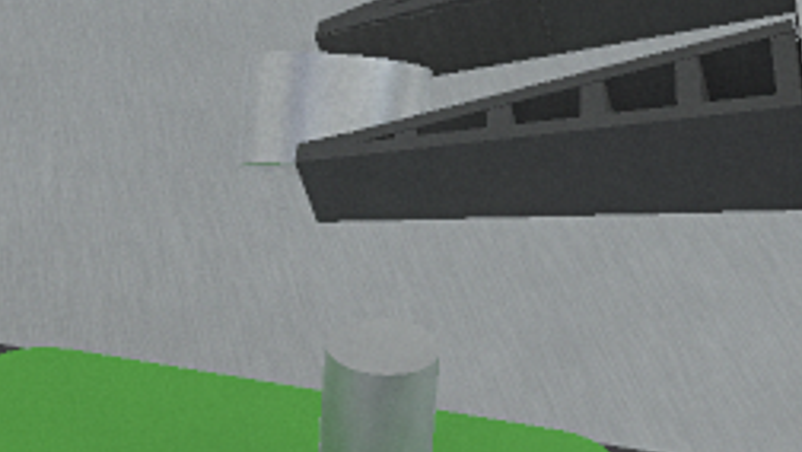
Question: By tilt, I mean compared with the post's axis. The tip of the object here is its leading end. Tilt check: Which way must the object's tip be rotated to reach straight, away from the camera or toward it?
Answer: The tip must be rotated 29.2° away from the camera.

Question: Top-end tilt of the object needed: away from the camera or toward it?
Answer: The top end needs tilting 29.2° toward the camera.

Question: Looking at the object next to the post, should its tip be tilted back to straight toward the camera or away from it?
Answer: Its tip should be tilted back away from the camera.

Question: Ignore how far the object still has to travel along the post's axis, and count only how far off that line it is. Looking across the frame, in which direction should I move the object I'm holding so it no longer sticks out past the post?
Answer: To the right.

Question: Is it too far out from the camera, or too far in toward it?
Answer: Too far out from the camera, 6.5 mm.

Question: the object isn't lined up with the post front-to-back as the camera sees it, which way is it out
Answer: back, away from the camera
